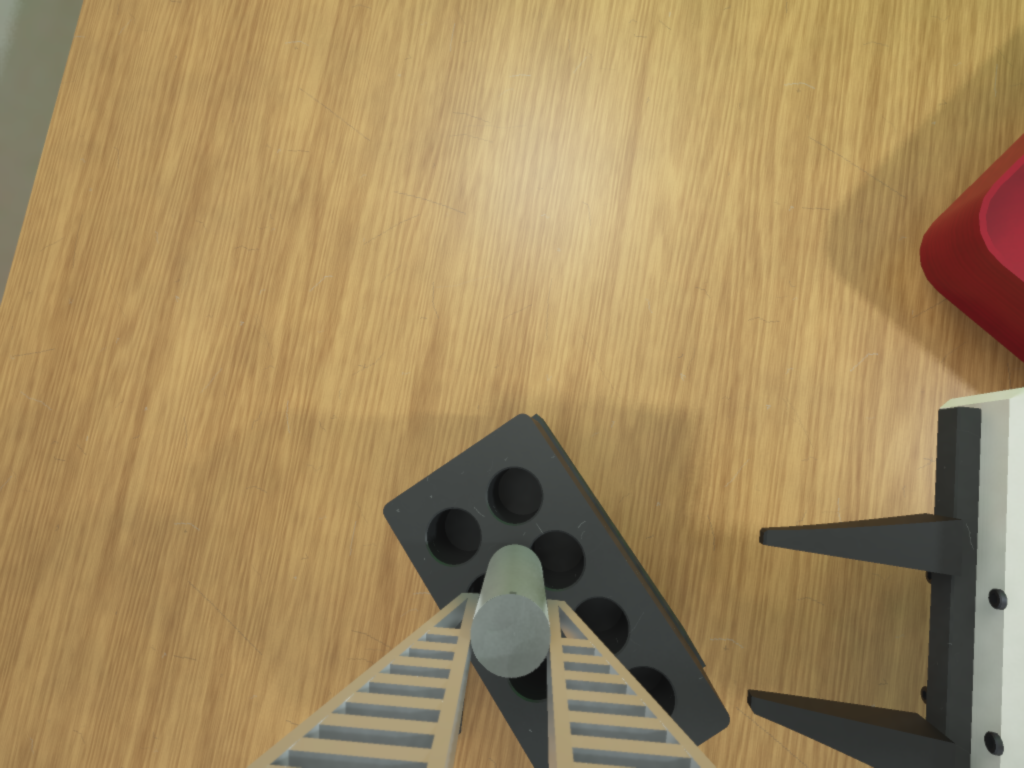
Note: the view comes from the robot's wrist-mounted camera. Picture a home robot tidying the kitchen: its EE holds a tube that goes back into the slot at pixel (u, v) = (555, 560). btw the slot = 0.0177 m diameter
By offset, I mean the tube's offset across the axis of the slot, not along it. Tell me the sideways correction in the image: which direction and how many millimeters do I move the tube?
Right, 12.7 mm
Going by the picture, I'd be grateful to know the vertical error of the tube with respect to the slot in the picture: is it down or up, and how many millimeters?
Down, 3.4 mm
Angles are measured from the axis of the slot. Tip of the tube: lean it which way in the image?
Right
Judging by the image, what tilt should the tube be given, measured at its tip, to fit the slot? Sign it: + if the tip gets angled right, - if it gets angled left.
5°
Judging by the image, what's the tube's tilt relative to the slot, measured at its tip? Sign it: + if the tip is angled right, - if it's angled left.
-5°
